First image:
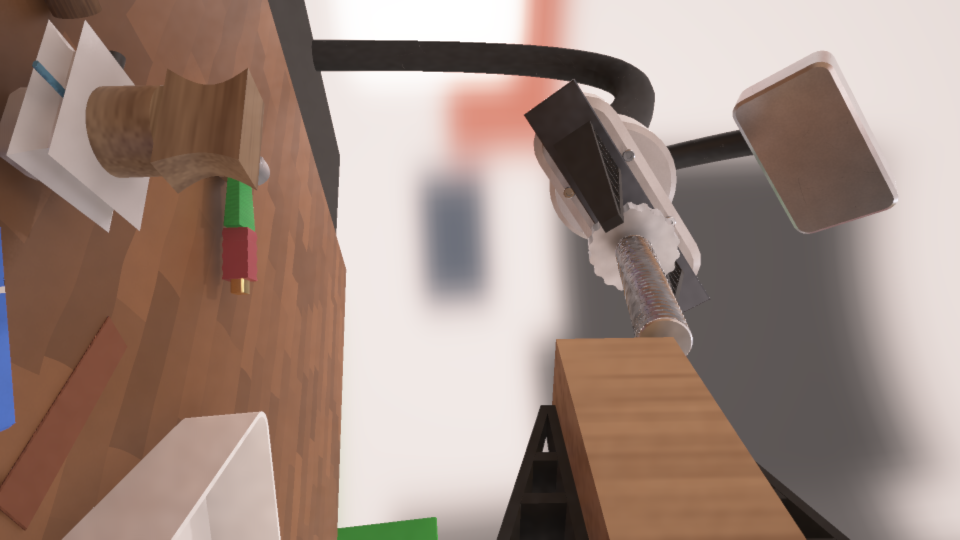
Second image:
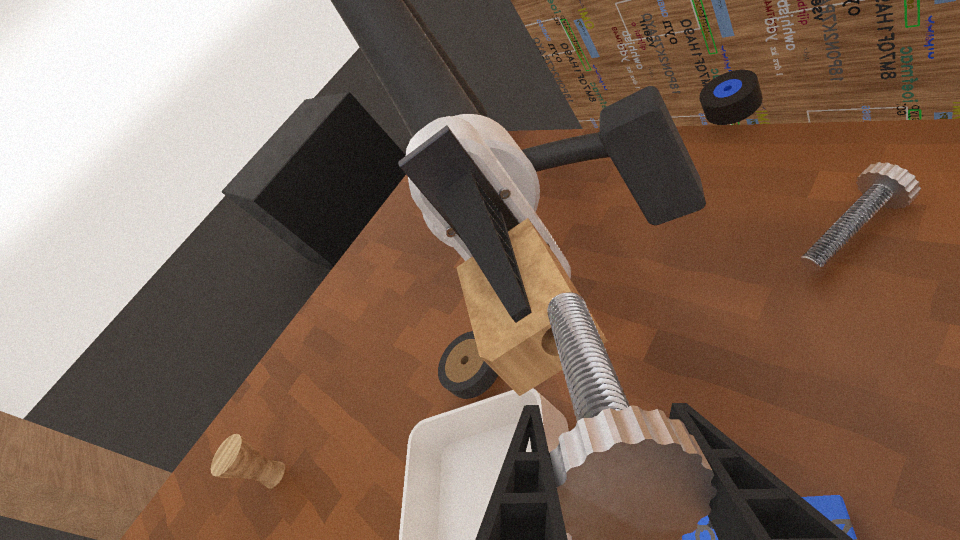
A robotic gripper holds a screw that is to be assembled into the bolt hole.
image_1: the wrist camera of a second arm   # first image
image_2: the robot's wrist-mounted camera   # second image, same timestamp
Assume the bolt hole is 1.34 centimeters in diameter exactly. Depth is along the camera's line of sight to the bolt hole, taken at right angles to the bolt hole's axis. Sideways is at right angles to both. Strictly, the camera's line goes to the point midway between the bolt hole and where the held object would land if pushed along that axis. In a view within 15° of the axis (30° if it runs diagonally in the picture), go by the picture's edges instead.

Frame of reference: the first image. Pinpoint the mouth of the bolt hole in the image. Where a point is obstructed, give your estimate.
[614, 373]

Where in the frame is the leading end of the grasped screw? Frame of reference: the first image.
[664, 342]

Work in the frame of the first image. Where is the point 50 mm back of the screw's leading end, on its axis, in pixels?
[637, 261]

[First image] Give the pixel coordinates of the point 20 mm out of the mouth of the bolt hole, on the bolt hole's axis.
[594, 325]

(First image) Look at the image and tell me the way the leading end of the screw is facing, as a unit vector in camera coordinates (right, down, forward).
[-0.17, 0.35, -0.92]

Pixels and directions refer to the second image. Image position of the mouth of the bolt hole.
[562, 339]

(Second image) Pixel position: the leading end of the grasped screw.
[566, 308]

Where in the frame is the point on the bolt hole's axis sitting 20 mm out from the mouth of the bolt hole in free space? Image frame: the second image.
[584, 385]

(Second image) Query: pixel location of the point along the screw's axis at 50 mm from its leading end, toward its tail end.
[608, 429]

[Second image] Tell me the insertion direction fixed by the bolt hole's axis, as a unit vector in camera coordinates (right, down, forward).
[-0.17, -0.51, 0.84]

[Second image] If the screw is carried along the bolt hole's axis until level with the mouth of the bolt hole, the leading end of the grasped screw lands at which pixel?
[565, 306]

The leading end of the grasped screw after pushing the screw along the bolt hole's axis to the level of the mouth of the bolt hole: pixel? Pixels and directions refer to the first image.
[666, 345]

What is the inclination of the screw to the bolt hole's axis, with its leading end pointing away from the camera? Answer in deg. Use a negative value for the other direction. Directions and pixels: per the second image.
+10

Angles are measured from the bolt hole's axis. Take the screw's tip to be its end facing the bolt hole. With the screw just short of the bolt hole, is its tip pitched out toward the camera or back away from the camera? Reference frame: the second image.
Back away from the camera

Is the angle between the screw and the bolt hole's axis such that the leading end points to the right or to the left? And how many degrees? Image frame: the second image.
right, 5°

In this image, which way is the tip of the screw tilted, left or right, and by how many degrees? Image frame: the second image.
Right, 5 degrees

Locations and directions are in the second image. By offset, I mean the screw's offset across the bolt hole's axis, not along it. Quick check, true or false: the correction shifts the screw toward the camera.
False

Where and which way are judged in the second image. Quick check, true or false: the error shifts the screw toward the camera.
True

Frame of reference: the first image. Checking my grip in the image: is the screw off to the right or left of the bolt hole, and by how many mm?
Right, 13 mm

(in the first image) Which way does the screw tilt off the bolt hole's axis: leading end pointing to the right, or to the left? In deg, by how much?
left, 7°
